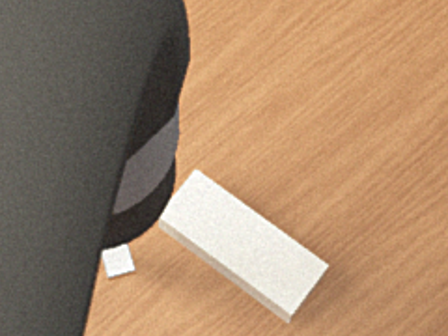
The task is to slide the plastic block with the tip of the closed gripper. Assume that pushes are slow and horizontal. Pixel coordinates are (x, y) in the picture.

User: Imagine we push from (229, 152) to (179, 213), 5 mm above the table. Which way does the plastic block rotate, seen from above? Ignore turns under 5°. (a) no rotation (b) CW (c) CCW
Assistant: c
